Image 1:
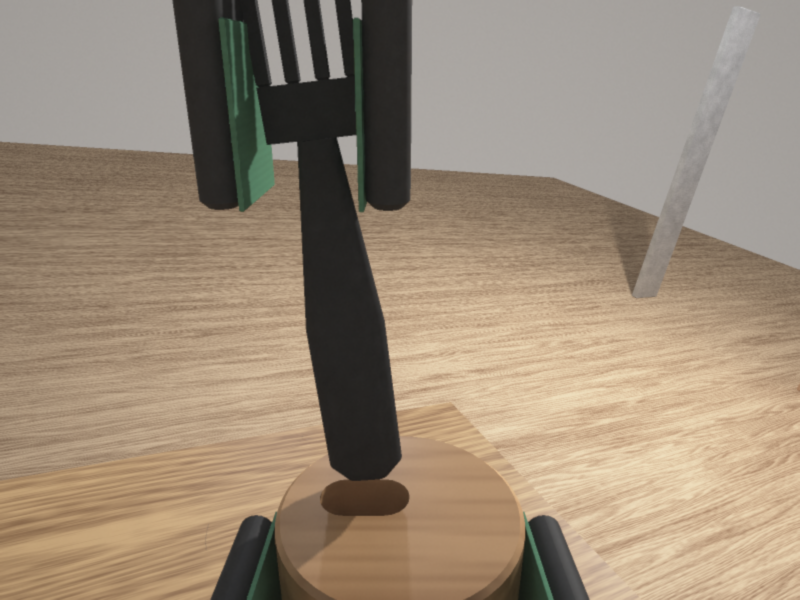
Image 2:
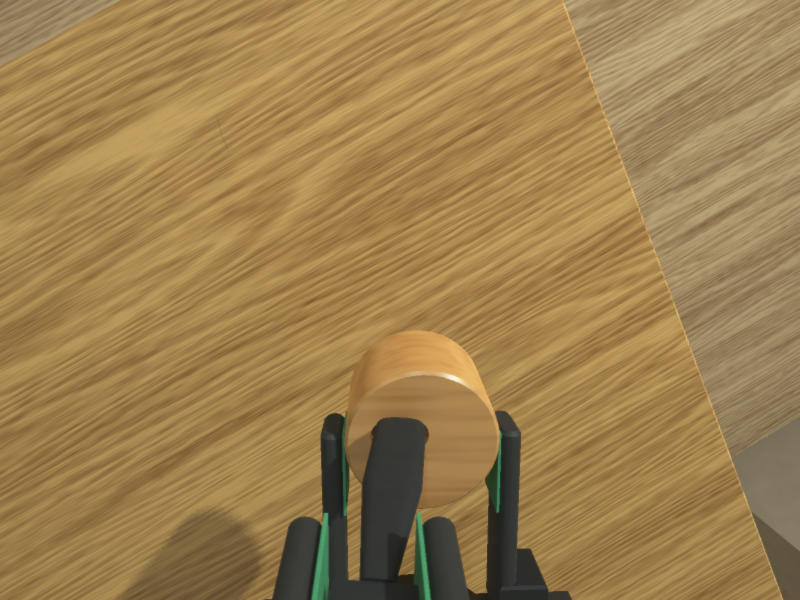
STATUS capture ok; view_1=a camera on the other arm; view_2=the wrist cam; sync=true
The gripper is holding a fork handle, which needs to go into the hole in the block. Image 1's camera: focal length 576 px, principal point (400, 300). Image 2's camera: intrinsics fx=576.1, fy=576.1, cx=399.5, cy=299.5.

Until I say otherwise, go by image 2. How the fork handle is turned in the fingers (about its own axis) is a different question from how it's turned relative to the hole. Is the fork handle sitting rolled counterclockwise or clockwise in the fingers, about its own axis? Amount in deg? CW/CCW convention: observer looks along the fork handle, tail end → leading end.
0°
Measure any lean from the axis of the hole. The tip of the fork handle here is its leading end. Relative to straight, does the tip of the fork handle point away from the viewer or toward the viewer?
away
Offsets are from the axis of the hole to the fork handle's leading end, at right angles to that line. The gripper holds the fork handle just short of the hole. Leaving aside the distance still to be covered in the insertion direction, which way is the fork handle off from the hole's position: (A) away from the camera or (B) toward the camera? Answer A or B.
B
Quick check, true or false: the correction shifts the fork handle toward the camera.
False
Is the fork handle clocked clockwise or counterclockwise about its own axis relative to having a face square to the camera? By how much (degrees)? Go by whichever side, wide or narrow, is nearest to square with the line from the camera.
6° counterclockwise
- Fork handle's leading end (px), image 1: (368, 473)
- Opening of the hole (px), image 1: (364, 496)
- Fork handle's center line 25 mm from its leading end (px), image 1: (353, 377)
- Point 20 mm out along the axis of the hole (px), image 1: (362, 421)
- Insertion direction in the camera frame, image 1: [0.00, 0.92, 0.39]
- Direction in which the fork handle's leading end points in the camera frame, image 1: [0.11, 0.93, 0.35]
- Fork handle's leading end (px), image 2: (401, 424)
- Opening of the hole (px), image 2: (399, 435)
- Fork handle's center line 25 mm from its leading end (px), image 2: (395, 462)
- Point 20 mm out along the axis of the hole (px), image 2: (402, 468)
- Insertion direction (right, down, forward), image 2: [-0.04, -0.29, 0.96]
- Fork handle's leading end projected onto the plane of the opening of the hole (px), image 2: (401, 421)
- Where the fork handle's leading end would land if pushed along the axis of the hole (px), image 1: (368, 480)
